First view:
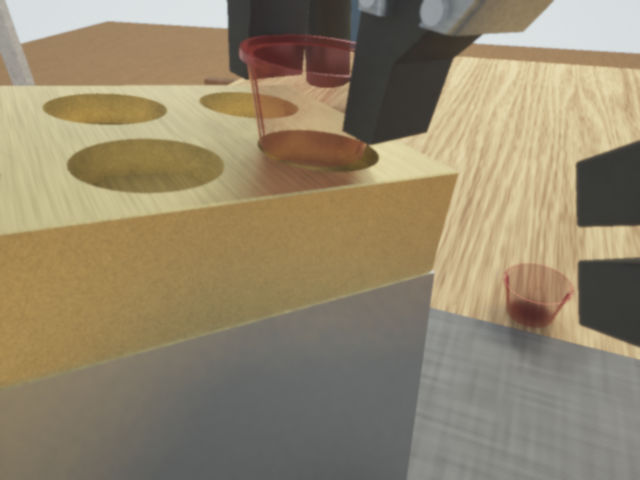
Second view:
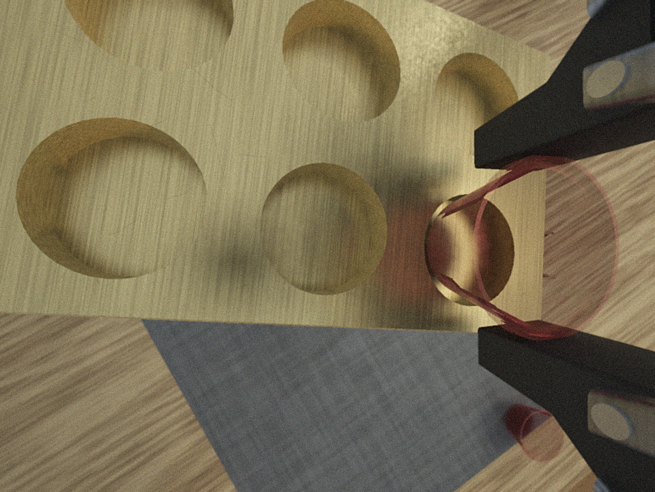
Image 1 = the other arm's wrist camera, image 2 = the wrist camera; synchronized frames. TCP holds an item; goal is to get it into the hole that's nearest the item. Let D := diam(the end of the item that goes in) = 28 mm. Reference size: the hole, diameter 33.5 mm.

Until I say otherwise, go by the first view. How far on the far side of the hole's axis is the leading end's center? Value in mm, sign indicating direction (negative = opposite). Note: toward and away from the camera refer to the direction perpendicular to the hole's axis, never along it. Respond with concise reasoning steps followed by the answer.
The first view: leading end at [311, 144], hole at [318, 148]
The second view: leading end at [469, 246], hole at [472, 249]
Let g be the gap along the axis, d the offset away from the first view's camera, and s the offset to the right in the first view
s ≈ -2.0 mm
In the first view it looks 0.9 mm out along the axis: 0.95 g + 0.31 d = 0.9
In the second view it looks -0.8 mm across the axis (down is positive): -0.74 d + 0.68 s = -0.8
Solving: g = 1.2 mm, d = -0.8 mm
So: -0.8
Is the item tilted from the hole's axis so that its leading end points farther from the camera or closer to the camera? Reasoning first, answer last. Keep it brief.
If it were straight, the item would be seen about 72° from end-on
It's seen about 68° from end-on
Its back end leans 72 - 68 = 4° closer to the camera, so its leading end points farther from the camera
So: Farther
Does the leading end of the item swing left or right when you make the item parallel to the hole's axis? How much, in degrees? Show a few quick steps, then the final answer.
Leading end at [311, 144]
20 mm back along its center line: [320, 68]
If it were straight, that would be at [320, 67]
The difference has a component of 0.5 px left
At about 4.02 px/mm, that's 0.5 / 4.02 = 0.1 mm
Its back end leans asin(0.1 / 20) = 0° that way
So: 0°
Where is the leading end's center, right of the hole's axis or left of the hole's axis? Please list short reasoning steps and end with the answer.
Leading end at [311, 144], hole at [318, 148]
Gap along the axis ≈ 1.2 mm
Pushed straight in, it lands at [311, 148]
Its miss has a component of 7.5 px left
Scale that way ≈ 3.68 px/mm
Offset = 7.5 / 3.68 = 2.0 mm
So: Left
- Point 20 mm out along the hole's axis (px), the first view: [328, 72]
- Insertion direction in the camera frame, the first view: [-0.12, 0.87, 0.48]
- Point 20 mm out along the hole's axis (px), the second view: [540, 246]
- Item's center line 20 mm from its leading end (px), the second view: [535, 247]
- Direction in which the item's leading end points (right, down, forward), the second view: [-0.24, 0.00, 0.97]
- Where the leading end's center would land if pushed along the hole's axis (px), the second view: [466, 247]
